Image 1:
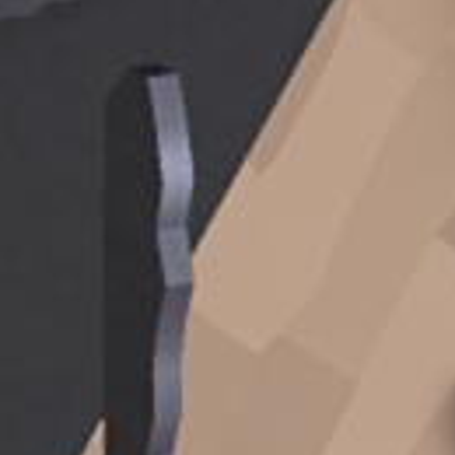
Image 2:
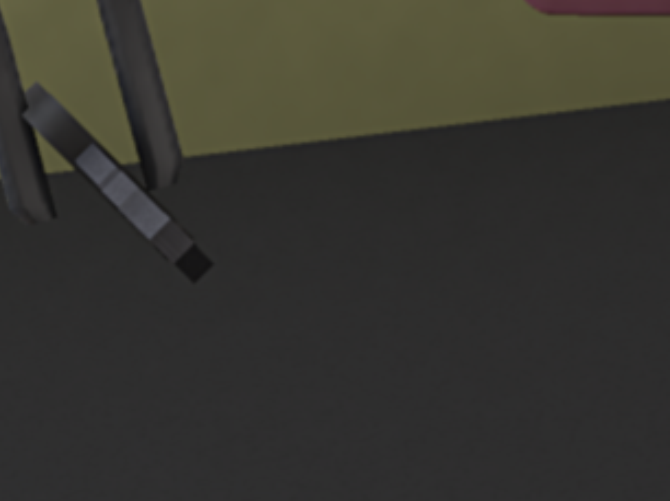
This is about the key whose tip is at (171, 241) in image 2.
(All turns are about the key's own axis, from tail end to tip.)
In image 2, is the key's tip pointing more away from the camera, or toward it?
Toward

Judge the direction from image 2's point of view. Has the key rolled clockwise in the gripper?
No
